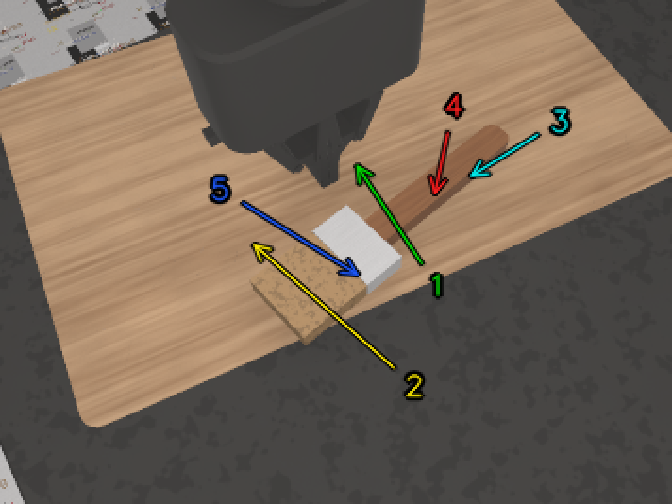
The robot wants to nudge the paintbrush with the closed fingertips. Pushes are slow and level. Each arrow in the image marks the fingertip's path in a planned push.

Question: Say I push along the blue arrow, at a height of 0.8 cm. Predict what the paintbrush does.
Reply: It slides, and turns counterclockwise by about 25° (seen from above).
